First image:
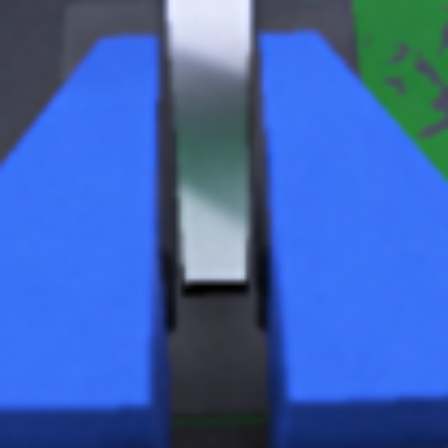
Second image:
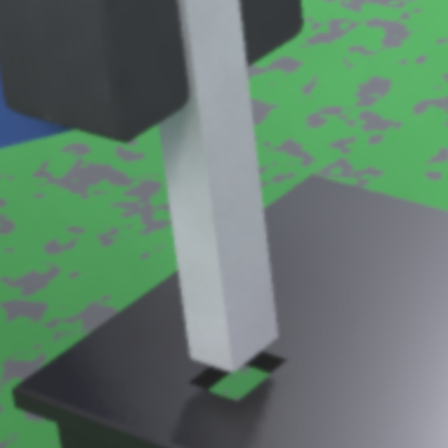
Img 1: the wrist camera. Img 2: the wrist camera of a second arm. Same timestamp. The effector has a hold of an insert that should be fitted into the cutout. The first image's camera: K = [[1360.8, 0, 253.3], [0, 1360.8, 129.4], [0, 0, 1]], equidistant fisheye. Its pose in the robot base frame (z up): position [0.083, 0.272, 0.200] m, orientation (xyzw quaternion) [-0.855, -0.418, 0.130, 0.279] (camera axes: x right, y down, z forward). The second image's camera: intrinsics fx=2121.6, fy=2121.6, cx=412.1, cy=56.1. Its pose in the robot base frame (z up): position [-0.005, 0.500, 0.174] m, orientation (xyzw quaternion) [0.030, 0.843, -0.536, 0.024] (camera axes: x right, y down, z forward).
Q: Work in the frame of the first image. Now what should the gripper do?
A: It's lined up and straight, so guide it straight in.
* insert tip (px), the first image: (215, 260)
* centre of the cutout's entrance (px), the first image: (214, 272)
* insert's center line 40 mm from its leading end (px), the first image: (209, 47)
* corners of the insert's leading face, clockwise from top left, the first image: (184, 242), (244, 240), (246, 279), (185, 281)
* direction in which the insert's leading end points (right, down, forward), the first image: [-0.01, 0.59, 0.81]
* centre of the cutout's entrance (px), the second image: (238, 371)
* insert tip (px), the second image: (234, 347)
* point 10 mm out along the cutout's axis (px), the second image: (227, 285)
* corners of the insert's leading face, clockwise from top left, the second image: (190, 357), (236, 323), (278, 336), (233, 372)
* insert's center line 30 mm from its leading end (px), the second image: (199, 76)
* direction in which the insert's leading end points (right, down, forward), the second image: [0.07, 0.90, 0.42]
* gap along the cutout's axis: 2.9 mm
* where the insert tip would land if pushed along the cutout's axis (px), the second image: (237, 371)
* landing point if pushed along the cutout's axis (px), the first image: (215, 272)

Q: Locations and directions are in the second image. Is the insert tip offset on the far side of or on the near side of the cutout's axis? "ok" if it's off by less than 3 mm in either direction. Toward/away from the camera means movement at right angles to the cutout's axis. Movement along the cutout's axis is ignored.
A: ok
